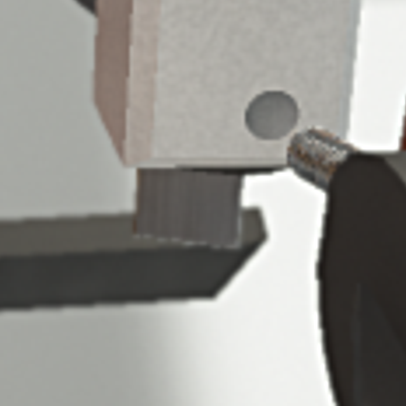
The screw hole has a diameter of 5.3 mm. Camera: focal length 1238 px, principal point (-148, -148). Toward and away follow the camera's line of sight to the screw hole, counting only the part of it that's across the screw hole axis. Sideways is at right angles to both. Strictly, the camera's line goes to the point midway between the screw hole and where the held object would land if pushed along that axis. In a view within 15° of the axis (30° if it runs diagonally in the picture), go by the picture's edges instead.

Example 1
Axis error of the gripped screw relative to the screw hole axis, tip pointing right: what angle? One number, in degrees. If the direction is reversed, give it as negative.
-11
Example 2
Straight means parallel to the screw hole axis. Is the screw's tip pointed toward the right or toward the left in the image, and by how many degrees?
Toward the left, 11°
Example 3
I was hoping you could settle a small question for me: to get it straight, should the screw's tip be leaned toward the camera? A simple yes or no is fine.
Yes
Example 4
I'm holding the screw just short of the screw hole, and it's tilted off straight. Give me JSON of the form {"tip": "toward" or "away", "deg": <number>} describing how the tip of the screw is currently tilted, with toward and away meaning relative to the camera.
{"tip": "away", "deg": 8}
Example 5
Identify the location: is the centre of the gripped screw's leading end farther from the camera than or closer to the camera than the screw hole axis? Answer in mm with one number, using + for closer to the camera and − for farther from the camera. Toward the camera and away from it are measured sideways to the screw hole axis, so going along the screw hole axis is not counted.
+0.9
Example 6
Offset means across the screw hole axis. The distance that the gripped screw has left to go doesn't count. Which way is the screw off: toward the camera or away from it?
Toward the camera, 0.9 mm.
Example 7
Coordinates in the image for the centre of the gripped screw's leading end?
(312, 154)
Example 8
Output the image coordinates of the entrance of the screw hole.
(271, 115)
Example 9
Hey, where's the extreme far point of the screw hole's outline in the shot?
(287, 135)
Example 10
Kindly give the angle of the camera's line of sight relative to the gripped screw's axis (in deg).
28
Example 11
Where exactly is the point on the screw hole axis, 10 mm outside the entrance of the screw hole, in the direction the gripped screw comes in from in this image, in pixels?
(309, 164)
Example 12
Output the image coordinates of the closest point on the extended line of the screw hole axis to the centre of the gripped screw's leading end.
(311, 166)
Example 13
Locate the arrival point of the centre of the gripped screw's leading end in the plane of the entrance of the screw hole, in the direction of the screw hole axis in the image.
(272, 104)
